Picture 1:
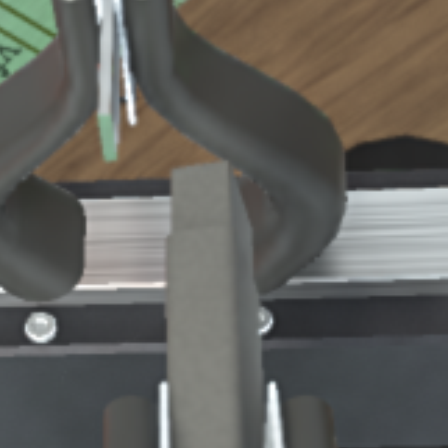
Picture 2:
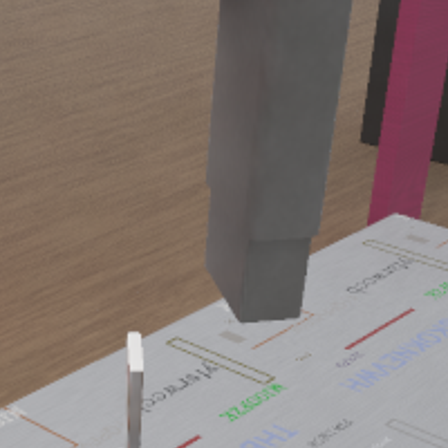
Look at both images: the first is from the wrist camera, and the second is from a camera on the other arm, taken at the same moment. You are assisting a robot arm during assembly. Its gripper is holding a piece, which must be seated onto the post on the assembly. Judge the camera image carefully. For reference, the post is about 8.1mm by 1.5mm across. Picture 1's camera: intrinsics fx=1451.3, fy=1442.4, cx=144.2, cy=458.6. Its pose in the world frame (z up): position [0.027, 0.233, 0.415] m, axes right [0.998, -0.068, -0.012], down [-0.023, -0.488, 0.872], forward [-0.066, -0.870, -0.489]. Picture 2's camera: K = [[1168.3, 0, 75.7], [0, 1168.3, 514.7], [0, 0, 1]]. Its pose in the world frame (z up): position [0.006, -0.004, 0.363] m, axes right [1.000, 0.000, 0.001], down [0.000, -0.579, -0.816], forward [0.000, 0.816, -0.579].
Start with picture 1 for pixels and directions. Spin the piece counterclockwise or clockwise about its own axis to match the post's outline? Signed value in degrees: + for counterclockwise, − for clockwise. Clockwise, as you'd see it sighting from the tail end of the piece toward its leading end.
-10
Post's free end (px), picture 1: (107, 138)
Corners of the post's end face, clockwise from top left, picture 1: (97, 114), (111, 114), (117, 160), (104, 161)
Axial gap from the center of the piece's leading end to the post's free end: 7.9 mm

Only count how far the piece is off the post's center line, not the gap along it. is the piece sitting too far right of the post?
yes

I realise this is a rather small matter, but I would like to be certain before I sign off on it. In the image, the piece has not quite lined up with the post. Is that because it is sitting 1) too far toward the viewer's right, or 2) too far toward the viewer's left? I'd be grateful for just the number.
1
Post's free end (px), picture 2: (135, 351)
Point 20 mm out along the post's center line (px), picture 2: (141, 173)
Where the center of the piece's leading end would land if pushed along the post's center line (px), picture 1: (211, 142)
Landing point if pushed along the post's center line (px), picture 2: (243, 358)
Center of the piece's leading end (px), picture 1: (212, 199)
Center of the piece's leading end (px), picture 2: (250, 292)
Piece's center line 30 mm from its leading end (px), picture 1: (218, 439)
